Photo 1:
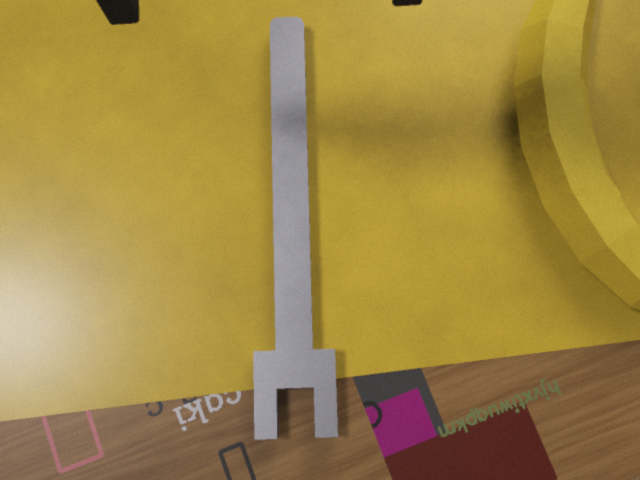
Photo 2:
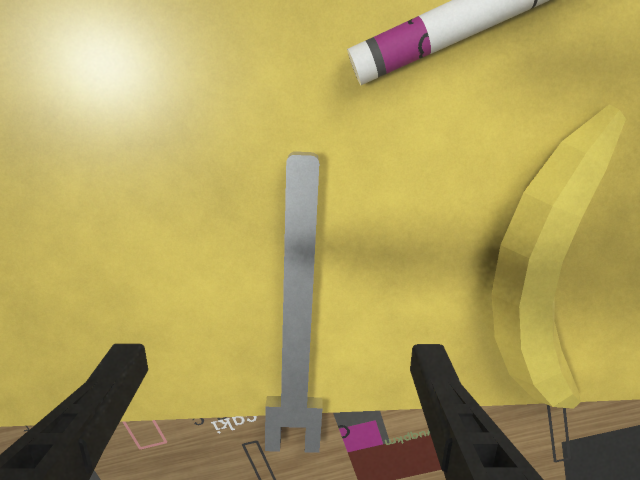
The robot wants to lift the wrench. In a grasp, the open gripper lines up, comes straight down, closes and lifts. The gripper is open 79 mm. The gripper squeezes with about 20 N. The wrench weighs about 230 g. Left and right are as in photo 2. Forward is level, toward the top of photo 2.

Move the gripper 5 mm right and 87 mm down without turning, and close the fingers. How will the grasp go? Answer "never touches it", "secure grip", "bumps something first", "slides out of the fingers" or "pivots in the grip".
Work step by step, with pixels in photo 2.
Open fingertips: (222, 245) and (383, 246)
Their height above the table: 14 mm
Way in: clear.
Between the pads: nothing. They close 5 mm short of it.
Answer: never touches it

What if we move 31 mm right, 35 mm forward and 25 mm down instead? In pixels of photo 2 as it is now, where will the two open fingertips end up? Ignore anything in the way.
(253, 219) and (495, 221)

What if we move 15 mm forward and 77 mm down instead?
(204, 223) and (378, 225)

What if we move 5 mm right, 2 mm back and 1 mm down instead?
(165, 359) and (425, 360)
